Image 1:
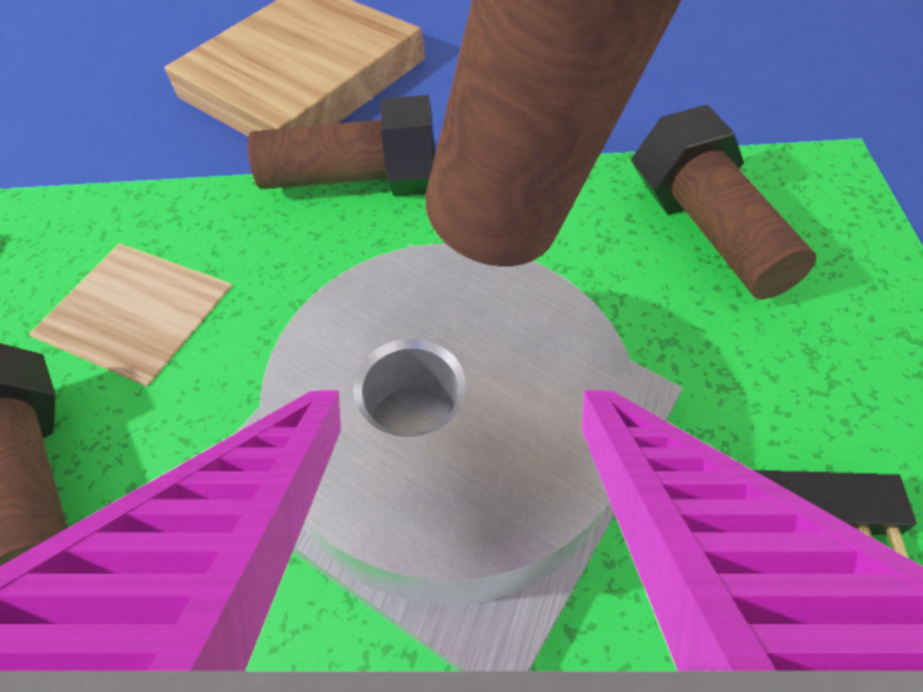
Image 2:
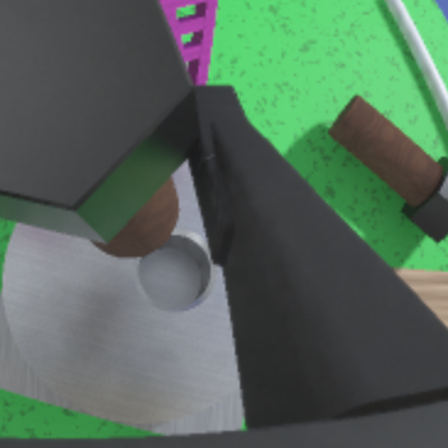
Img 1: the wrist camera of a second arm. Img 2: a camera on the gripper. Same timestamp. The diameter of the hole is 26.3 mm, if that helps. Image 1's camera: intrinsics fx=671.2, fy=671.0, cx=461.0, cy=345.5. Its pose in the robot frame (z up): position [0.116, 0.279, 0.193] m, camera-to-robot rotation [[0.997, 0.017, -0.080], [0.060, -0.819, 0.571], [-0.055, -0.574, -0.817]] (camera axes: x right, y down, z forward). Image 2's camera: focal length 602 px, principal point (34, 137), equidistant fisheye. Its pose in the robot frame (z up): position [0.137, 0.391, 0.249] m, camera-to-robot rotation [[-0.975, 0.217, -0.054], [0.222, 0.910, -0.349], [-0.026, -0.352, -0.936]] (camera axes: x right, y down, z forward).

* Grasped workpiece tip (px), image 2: (129, 209)
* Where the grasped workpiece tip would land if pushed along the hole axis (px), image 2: (120, 264)
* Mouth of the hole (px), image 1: (409, 385)

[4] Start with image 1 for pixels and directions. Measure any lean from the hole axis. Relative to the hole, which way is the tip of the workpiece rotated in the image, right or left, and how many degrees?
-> Left, 11 degrees

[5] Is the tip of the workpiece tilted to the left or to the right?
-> The tip is tilted to the left.
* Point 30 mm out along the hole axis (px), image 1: (403, 323)
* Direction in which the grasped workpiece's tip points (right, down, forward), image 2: [0.30, 0.36, 0.88]

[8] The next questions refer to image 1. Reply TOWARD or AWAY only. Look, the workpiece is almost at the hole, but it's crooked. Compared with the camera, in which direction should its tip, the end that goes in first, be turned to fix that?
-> TOWARD
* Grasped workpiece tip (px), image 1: (493, 210)
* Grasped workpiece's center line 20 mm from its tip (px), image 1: (527, 119)

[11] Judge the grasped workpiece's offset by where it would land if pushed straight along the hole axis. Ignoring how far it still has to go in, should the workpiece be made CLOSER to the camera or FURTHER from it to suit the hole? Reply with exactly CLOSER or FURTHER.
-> FURTHER

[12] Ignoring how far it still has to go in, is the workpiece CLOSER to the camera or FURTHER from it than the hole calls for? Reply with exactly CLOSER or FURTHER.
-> CLOSER
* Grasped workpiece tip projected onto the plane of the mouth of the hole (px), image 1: (477, 412)
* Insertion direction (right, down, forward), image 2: [0.11, 0.37, 0.92]

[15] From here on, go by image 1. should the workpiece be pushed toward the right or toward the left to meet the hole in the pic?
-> toward the left

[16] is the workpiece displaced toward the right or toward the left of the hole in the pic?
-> toward the right
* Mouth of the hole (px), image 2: (175, 269)
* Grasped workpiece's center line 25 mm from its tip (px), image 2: (109, 177)
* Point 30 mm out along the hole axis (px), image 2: (187, 253)
